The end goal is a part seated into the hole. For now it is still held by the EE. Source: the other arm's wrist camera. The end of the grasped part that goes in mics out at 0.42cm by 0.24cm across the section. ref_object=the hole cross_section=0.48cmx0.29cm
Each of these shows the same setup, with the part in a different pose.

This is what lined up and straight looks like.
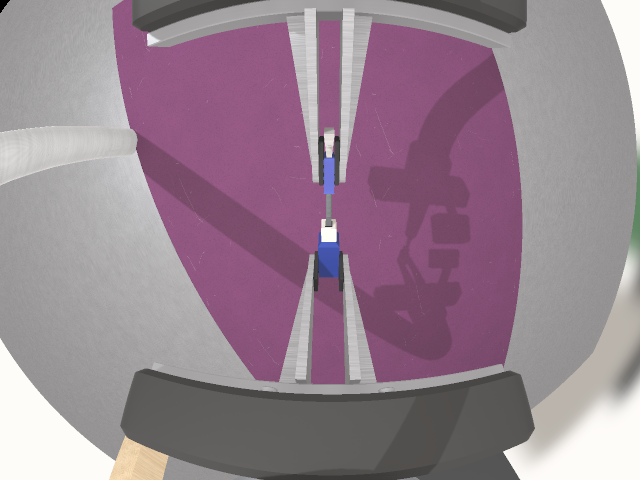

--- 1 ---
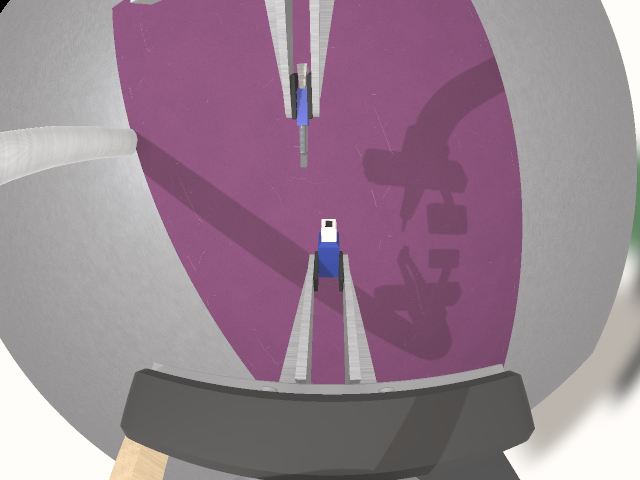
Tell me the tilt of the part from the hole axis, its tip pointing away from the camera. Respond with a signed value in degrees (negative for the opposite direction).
-11.4
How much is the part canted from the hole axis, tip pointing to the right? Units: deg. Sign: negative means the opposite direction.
-0.8
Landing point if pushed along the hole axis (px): (306,218)
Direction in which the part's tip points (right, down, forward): [0.00, 0.89, 0.46]

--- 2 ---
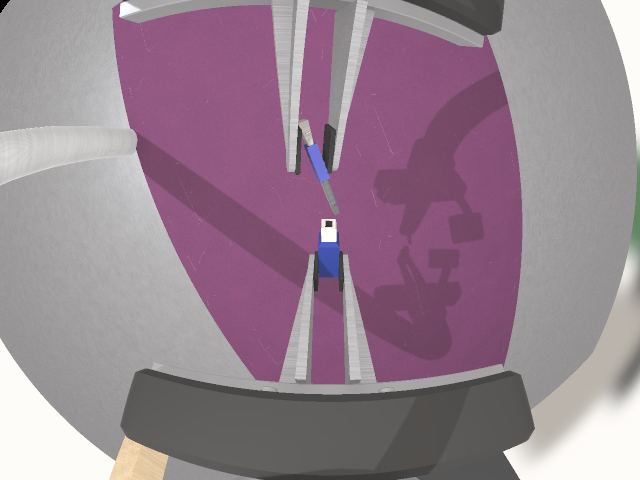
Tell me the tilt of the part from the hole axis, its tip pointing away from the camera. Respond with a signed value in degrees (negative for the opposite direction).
-2.3
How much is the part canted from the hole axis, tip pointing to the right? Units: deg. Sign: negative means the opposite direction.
+19.3
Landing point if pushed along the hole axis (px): (335,224)
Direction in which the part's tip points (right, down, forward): [0.33, 0.76, 0.55]

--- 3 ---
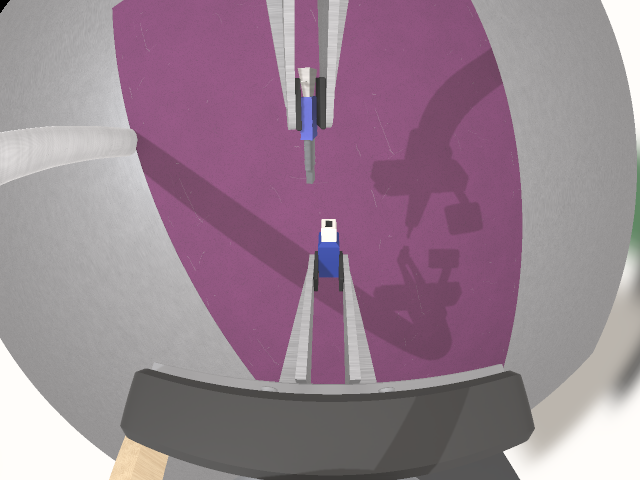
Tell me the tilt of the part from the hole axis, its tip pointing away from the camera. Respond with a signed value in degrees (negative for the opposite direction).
-1.6
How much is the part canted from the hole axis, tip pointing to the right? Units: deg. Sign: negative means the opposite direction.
0.0
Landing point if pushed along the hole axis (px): (312,232)
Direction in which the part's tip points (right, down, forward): [0.00, 0.80, 0.60]

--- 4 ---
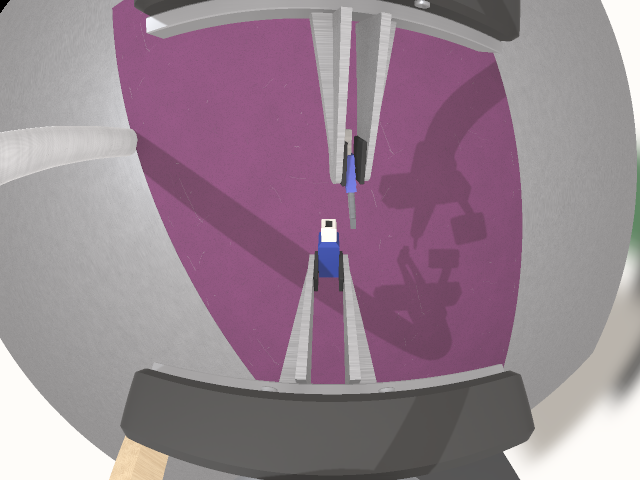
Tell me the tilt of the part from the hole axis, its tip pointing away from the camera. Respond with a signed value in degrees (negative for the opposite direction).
-9.4
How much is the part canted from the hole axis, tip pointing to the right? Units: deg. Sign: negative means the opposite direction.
+6.3
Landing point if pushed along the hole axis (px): (353,228)
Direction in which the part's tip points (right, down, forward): [0.10, 0.87, 0.48]

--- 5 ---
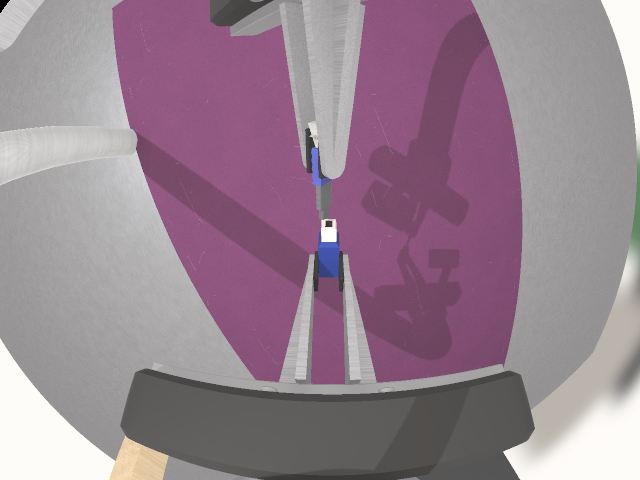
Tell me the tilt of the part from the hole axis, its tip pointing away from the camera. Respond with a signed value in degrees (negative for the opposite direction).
+1.7
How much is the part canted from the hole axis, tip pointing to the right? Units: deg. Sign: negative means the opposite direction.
+0.4
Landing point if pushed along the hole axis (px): (324,226)
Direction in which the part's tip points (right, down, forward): [0.01, 0.76, 0.65]
